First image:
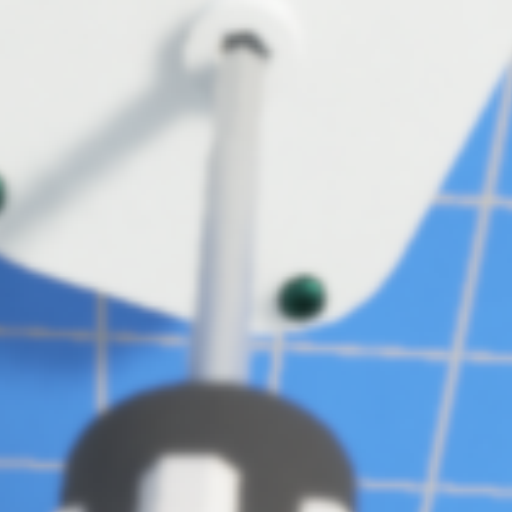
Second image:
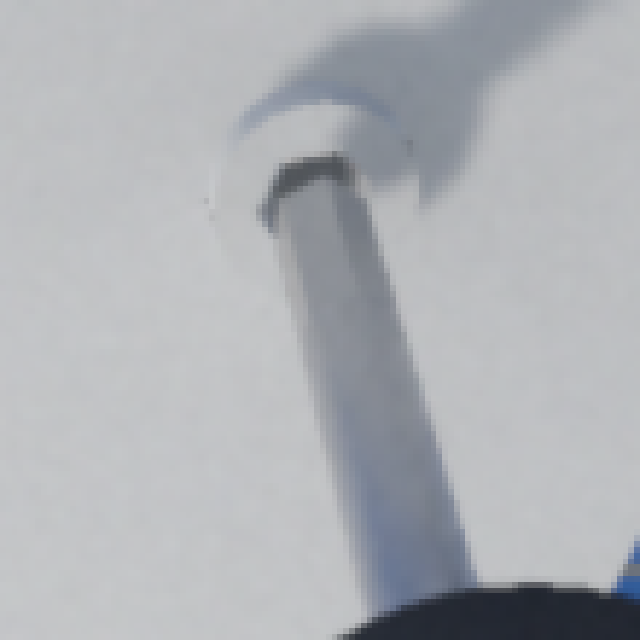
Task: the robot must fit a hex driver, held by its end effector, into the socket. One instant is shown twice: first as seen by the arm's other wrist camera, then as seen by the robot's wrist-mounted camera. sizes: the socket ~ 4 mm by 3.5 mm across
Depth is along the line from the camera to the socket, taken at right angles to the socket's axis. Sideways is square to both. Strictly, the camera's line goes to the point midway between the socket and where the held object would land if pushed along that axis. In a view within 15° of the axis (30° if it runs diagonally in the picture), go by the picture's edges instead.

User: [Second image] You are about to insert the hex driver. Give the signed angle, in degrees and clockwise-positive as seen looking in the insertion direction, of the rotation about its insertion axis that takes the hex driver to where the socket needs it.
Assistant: +17.5°

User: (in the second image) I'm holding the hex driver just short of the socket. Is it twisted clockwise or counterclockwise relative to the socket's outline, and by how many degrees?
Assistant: Counterclockwise, 17.5 degrees.
